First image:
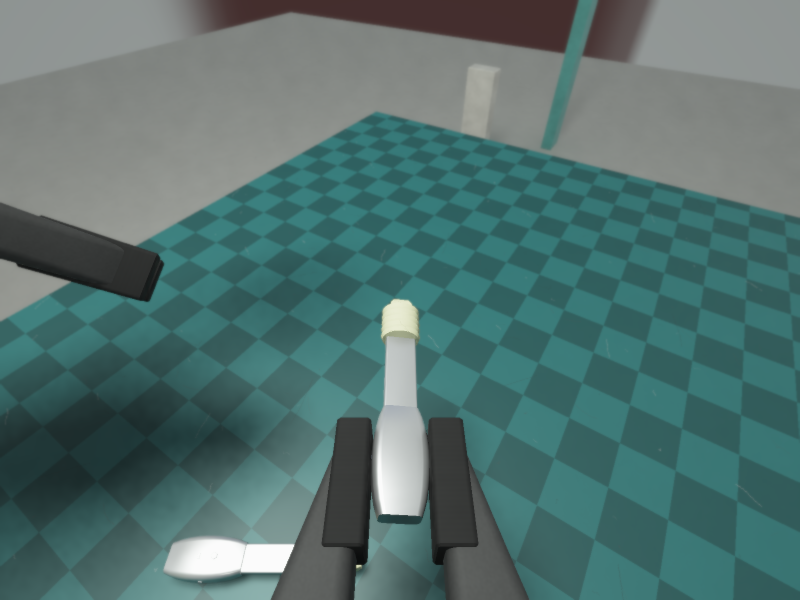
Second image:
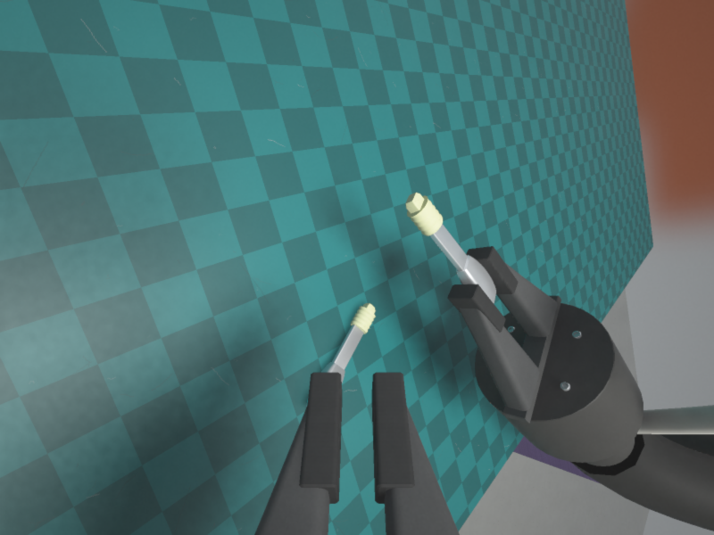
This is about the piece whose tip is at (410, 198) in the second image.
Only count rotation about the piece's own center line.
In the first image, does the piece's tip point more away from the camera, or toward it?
away
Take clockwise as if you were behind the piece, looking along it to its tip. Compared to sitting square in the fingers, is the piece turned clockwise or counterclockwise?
clockwise
